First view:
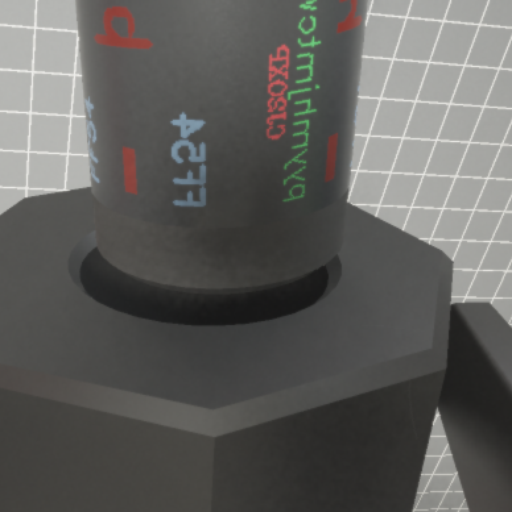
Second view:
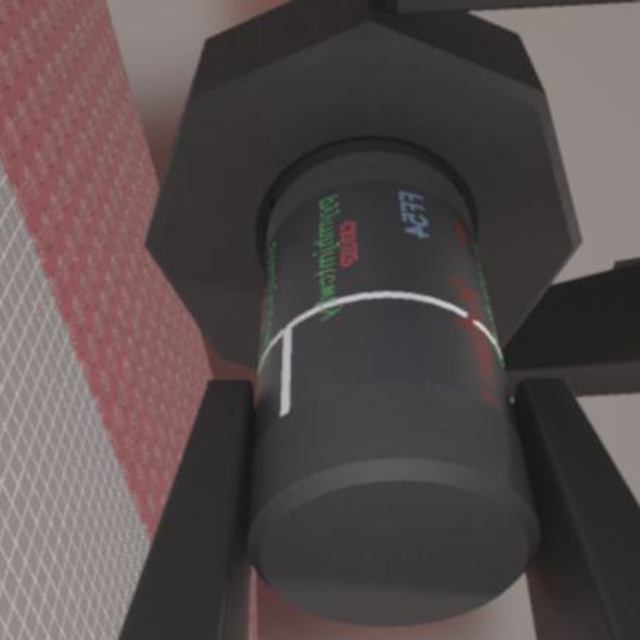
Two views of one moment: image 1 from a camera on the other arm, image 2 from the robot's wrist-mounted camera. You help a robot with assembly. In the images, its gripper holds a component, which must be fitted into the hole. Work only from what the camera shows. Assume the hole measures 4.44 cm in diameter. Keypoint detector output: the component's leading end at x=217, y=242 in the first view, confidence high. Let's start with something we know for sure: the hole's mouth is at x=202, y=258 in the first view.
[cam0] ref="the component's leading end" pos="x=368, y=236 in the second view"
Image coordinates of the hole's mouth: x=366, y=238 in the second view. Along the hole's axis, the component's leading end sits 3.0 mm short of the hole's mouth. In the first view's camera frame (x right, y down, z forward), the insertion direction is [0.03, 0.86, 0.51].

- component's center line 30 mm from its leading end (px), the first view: x=218, y=67
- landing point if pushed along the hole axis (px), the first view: x=216, y=258
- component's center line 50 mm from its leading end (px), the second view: x=381, y=410
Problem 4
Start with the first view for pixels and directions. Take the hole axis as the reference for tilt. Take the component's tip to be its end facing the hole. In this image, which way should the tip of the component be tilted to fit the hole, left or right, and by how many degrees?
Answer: Left, 2 degrees
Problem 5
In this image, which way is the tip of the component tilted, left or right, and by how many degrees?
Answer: Right, 2 degrees
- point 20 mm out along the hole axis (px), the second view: x=370, y=295
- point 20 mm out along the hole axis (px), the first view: x=206, y=148
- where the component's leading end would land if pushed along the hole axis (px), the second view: x=367, y=228
